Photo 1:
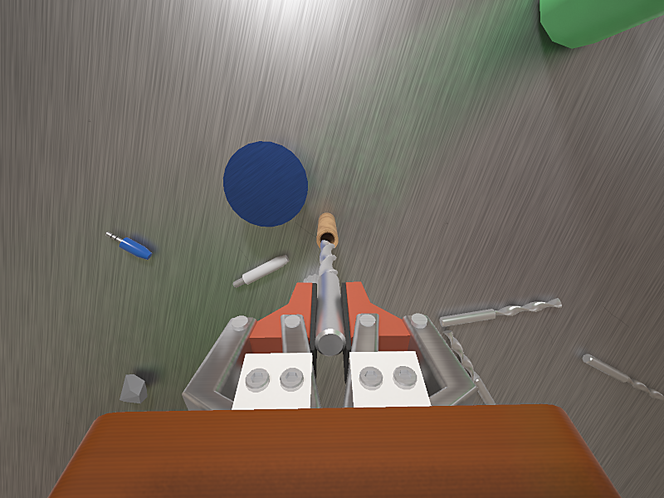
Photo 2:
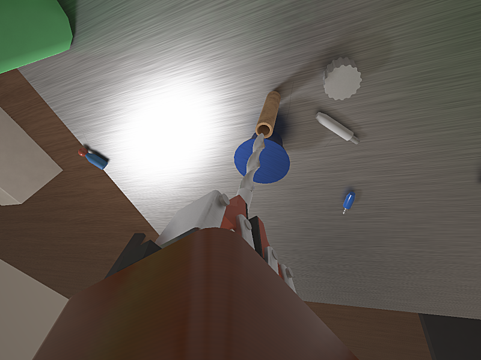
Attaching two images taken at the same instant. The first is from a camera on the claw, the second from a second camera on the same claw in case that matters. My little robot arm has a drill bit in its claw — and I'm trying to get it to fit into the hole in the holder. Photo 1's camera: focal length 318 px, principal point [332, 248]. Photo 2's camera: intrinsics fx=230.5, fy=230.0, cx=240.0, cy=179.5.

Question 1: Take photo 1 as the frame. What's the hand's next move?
It's lined up and straight, so push it straight in.
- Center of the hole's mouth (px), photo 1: [327, 240]
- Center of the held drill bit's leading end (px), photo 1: [327, 244]
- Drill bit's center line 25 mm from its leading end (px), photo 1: [327, 257]
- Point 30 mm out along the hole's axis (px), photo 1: [327, 254]
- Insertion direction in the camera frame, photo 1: [-0.02, -0.28, 0.96]
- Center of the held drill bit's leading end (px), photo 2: [261, 138]
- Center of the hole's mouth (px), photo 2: [263, 130]
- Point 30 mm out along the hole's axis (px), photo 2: [257, 153]
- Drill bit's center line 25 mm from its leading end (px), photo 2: [255, 158]
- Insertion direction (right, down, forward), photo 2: [0.22, -0.66, 0.72]
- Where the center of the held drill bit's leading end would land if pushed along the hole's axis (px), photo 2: [263, 130]
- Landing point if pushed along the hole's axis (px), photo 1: [327, 240]
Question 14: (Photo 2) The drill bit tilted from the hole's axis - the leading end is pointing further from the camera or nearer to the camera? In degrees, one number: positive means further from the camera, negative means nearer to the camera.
0
